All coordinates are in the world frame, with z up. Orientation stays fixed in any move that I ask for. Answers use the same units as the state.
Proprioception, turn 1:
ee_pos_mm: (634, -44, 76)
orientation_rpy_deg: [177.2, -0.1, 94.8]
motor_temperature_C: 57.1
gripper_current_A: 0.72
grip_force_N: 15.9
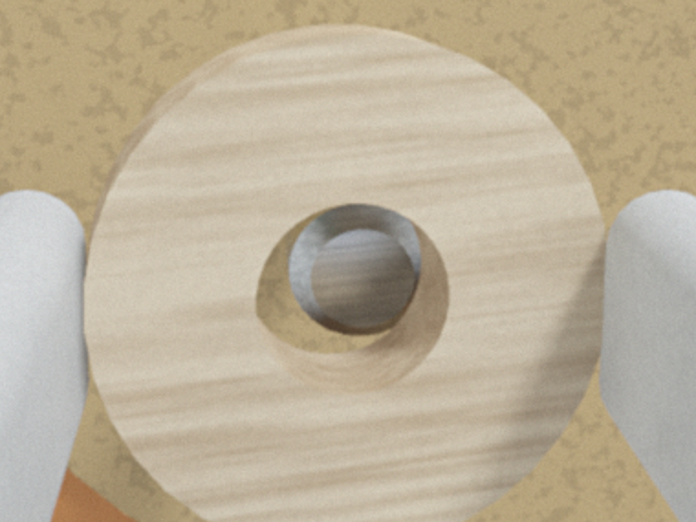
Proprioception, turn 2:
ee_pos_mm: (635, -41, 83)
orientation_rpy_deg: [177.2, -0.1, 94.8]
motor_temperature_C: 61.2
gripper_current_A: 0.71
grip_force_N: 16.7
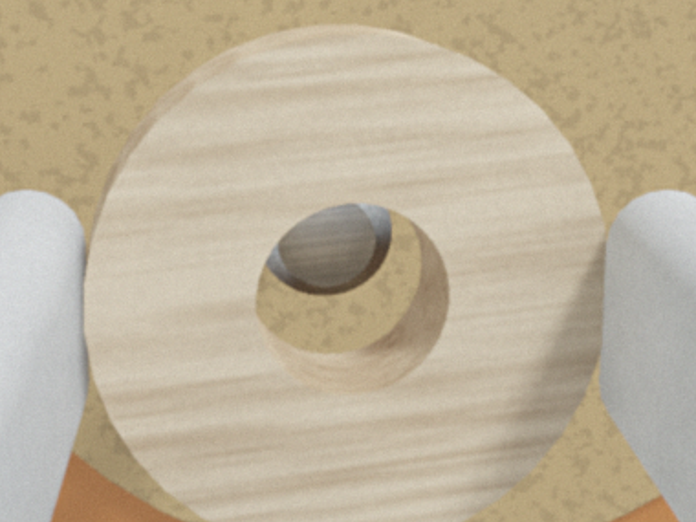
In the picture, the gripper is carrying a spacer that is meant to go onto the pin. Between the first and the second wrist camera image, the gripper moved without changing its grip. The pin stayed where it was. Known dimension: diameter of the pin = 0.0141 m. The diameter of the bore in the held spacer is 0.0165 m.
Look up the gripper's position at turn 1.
(634, -44, 76)
